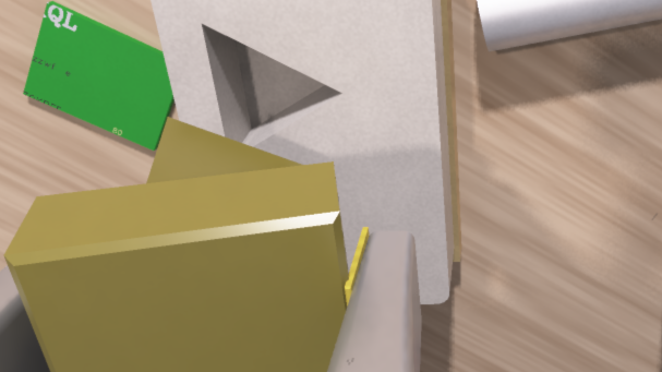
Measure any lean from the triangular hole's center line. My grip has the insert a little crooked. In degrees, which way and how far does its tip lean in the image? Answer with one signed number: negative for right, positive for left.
14°
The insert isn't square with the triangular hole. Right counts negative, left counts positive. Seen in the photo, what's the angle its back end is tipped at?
-14°
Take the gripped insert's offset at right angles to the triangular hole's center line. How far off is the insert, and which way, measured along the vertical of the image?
10 mm toward the bottom
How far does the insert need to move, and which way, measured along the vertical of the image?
10 mm toward the top
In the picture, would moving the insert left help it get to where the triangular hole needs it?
No
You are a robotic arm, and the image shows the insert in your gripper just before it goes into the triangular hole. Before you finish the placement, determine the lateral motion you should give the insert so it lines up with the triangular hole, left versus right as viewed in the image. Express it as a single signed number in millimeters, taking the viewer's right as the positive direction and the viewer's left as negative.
+2 mm
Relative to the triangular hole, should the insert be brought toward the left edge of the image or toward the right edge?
It should be brought toward the right edge.
